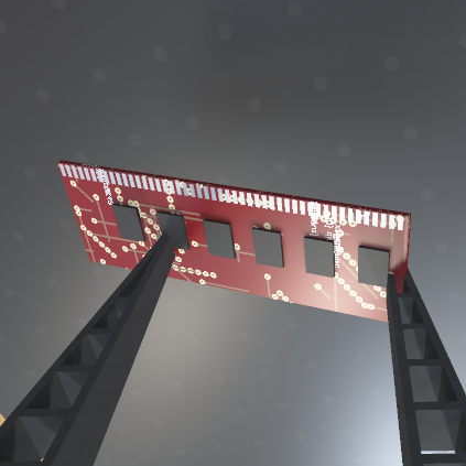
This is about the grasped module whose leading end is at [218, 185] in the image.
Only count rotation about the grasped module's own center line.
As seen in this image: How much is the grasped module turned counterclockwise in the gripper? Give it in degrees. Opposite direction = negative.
-18.9

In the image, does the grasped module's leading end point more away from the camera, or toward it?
toward
